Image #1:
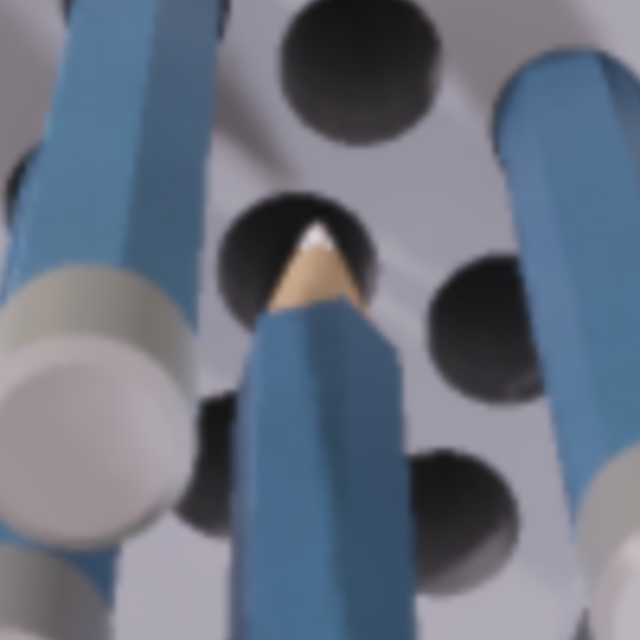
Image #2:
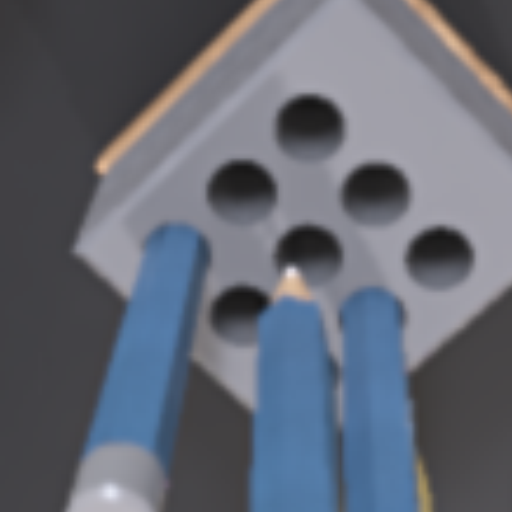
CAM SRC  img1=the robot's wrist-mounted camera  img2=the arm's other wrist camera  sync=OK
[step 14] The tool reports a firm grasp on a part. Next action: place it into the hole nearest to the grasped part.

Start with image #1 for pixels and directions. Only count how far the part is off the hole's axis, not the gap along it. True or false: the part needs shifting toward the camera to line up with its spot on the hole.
False
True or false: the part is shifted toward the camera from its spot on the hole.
True
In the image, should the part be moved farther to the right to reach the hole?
No
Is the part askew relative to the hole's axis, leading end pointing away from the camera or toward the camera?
Toward
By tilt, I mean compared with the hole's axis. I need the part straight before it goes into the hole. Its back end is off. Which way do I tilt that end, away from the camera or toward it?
Toward the camera.
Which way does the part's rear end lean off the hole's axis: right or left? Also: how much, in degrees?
0 degrees
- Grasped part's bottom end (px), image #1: (317, 234)
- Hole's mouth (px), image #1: (297, 270)
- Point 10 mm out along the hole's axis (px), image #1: (297, 316)
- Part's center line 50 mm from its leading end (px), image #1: (320, 539)
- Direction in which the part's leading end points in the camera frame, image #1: [-0.02, -0.42, 0.91]
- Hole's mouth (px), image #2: (308, 256)
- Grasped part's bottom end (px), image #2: (292, 269)
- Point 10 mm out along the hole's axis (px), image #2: (307, 280)
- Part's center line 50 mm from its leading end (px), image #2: (293, 396)
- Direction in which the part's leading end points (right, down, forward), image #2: [-0.02, -0.42, 0.91]
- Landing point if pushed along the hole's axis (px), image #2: (292, 267)
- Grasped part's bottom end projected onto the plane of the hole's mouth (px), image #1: (317, 230)
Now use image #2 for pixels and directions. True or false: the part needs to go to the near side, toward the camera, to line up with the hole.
True
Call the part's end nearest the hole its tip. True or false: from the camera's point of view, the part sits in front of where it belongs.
False
